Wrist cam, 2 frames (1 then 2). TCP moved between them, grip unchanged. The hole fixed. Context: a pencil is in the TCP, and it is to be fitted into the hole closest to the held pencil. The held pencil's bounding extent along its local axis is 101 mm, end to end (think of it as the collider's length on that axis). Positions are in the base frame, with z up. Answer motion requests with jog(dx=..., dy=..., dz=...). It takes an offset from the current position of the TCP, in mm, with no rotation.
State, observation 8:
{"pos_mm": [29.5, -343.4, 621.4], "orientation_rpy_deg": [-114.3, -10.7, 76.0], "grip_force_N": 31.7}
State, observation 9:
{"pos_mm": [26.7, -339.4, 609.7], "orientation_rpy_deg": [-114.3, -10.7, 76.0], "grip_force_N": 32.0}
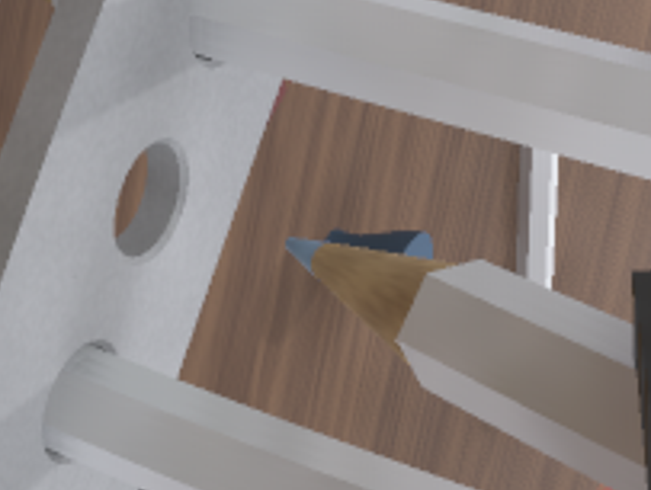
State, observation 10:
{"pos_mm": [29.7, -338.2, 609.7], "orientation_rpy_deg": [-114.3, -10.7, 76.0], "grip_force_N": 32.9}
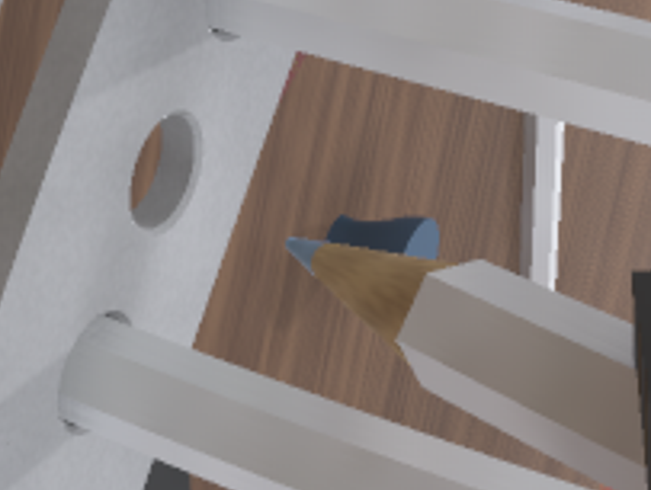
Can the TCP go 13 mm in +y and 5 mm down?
jog(dx=0.0, dy=13.0, dz=-5.0)

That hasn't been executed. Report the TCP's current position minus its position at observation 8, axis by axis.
[0.2, 5.2, -11.7]
